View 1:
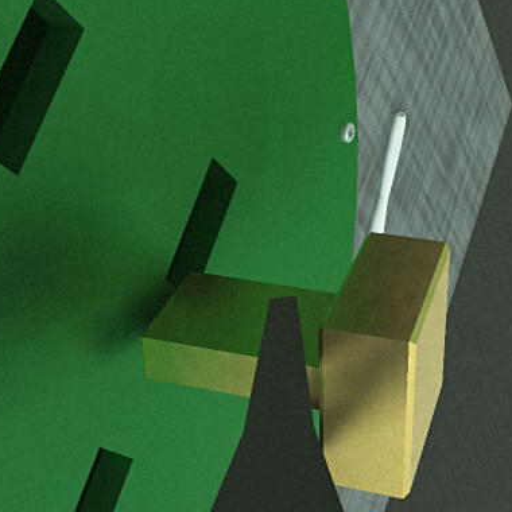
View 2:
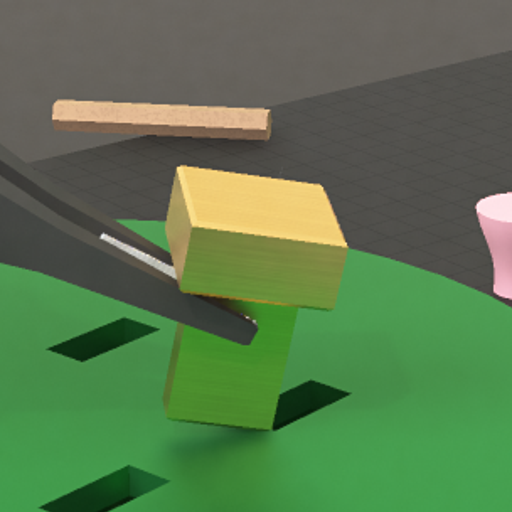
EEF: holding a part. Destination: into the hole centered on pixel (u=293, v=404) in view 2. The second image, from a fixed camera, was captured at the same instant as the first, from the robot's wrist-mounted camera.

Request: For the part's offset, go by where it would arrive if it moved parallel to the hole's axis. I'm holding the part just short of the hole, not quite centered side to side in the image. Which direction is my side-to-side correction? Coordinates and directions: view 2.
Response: Rightward.
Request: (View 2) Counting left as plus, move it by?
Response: -18 mm
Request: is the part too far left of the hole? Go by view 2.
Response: yes
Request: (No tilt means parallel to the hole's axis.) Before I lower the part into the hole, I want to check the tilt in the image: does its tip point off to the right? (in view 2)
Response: No
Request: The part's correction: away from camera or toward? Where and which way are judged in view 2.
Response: Away from the camera.
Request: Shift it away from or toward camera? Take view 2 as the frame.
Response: Away
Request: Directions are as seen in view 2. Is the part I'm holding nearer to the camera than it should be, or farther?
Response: It's nearer than it should be.
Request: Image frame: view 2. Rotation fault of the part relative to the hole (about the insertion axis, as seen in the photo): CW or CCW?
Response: CW
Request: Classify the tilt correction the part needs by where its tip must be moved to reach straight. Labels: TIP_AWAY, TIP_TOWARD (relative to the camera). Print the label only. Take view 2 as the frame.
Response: TIP_TOWARD
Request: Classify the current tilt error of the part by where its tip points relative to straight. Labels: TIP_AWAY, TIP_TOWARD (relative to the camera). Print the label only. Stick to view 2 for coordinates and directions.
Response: TIP_AWAY
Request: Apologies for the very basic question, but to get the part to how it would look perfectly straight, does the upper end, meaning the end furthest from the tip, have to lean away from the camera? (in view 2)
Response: Yes
